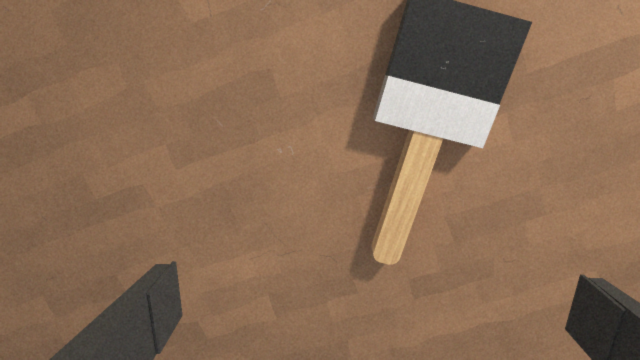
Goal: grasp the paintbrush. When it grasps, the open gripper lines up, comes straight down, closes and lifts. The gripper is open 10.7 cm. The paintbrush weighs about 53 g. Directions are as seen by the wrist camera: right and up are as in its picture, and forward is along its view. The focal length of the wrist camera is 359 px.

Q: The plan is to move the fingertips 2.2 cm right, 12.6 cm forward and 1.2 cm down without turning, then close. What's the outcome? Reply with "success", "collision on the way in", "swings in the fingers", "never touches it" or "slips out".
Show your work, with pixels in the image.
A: Open fingertips: (292, 247) and (464, 253)
Their height above the table: 2.3 cm
Way in: clear.
Between the pads: nothing. They close 1.1 cm short of it.
Answer: never touches it

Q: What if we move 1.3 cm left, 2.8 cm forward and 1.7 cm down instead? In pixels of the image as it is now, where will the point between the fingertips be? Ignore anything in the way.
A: (324, 317)

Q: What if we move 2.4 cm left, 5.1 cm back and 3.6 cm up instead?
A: (247, 148)

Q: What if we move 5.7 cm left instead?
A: (164, 295)

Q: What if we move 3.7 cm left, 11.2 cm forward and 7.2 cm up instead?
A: (281, 110)
